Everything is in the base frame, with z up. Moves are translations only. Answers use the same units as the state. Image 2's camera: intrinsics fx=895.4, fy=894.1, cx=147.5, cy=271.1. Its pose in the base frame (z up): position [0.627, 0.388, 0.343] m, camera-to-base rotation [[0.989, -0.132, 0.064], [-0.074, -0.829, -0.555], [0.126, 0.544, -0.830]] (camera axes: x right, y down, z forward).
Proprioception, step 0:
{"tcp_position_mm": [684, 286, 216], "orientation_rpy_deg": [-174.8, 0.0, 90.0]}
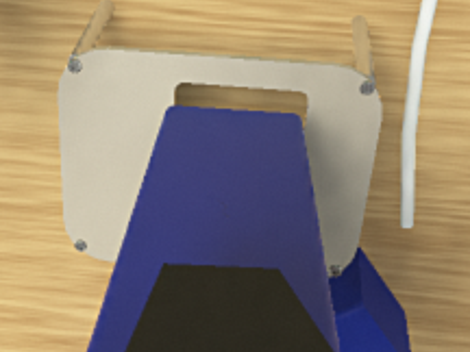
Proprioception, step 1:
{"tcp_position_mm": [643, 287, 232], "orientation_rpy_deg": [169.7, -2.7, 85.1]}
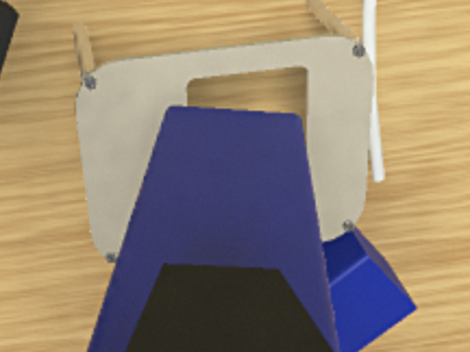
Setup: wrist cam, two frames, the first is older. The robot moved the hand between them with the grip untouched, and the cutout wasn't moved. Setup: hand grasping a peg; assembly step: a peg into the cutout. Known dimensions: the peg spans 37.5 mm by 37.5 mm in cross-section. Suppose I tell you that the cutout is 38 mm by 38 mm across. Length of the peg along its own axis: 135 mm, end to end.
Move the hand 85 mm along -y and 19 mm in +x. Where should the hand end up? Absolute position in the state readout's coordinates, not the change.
[662, 202, 232]

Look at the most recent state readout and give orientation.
[169.7, -2.7, 85.1]
